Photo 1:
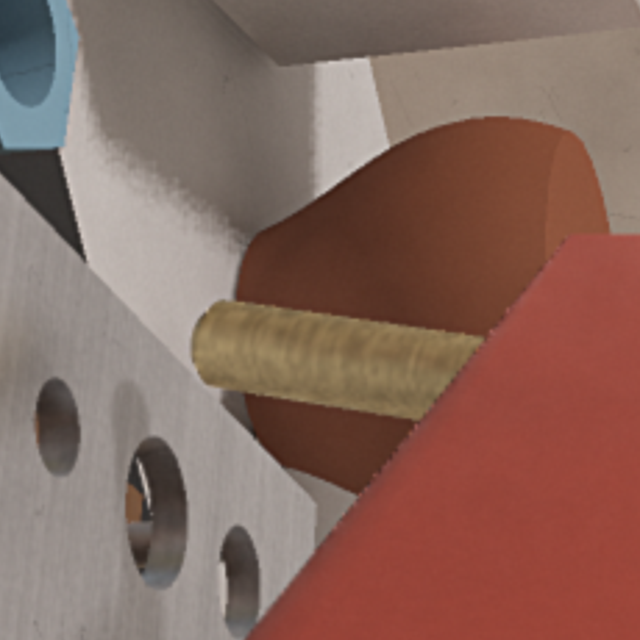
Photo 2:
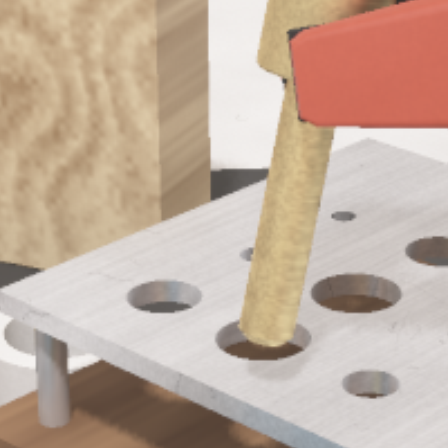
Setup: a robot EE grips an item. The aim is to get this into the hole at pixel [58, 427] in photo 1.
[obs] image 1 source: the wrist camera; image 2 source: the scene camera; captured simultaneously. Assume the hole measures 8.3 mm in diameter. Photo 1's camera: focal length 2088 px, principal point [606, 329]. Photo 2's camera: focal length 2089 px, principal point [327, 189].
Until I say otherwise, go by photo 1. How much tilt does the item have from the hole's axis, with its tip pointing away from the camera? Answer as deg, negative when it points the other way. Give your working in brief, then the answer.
If it were straight, the item would be seen about 69° from end-on
It's seen about 61° from end-on
Its tail end leans 69 - 61 = 8° closer to the camera, so its tip points farther from the camera
So: 8
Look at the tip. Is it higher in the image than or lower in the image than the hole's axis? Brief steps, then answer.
Tip at [205, 341], hole at [58, 427]
Gap along the axis ≈ 7.8 mm
Pushed straight in, it lands at [120, 348]
Its miss has a component of 73.7 px up in the image
Scale that way ≈ 11.82 px/mm
Offset = 73.7 / 11.82 = 6.2 mm
So: Higher
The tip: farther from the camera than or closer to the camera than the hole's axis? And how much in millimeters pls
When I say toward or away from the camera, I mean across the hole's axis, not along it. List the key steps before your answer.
Photo 1: tip at [205, 341], hole at [58, 427]
Photo 2: tip at [264, 339], hole at [370, 383]
Let g be the gap along the axis, d the offset away from photo 1's camera, and s the offset downward in photo 1
s ≈ -6.2 mm
In photo 1 it looks 12.8 mm out along the axis: 0.9 g + 0.43 d + 0.01 s = 12.8
In photo 2 it looks -14.7 mm across the axis (right is positive): -0.97 d + 0.26 s = -14.7
Solving: g = 7.8 mm, d = 13.5 mm
So: 13.5 mm farther
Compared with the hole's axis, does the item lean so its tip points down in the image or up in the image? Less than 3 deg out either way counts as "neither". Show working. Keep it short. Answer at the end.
Tip at [205, 341]
20 mm back along its center line: [415, 373]
If it were straight, that would be at [427, 322]
The difference has a component of 50.3 px down in the image
At about 11.79 px/mm, that's 50.3 / 11.79 = 4.3 mm
Its tail end leans asin(4.3 / 20) = 12° that way, so its tip points up in the image
So: Up
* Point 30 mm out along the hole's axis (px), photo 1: [414, 399]
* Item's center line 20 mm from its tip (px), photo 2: [292, 200]
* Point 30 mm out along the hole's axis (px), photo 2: [374, 184]
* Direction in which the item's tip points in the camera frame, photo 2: [-0.19, 0.96, 0.22]
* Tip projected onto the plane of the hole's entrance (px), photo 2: [264, 390]
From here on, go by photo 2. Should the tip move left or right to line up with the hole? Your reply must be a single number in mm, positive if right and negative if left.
14.8
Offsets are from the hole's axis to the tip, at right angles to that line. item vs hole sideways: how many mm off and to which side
14.8 mm, left
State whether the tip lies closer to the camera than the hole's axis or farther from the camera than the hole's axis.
Closer
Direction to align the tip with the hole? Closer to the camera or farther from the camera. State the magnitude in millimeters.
2.1 mm farther
